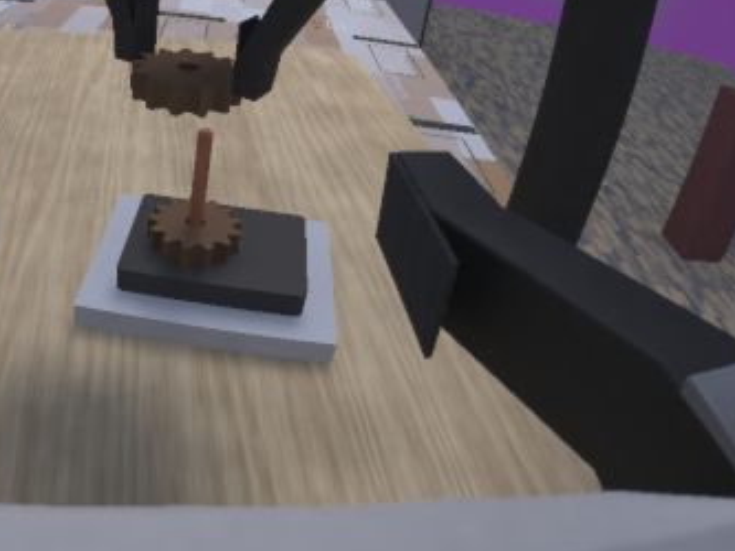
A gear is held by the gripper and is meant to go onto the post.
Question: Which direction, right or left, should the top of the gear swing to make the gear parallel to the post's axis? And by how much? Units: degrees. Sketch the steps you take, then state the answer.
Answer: Lower end at [185, 93]
10 mm back along its center line: [187, 70]
If it were straight, that would be at [188, 70]
The difference has a component of 0.3 px left
At about 2.54 px/mm, that's 0.3 / 2.54 = 0.1 mm
Its top leans asin(0.1 / 10) = 1° that way, so its lower end points right
=> 1° right
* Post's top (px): [206, 129]
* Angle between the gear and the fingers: 1°
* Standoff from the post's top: 24.1 mm
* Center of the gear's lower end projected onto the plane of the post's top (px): [180, 147]
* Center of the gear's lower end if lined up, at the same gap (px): [211, 79]
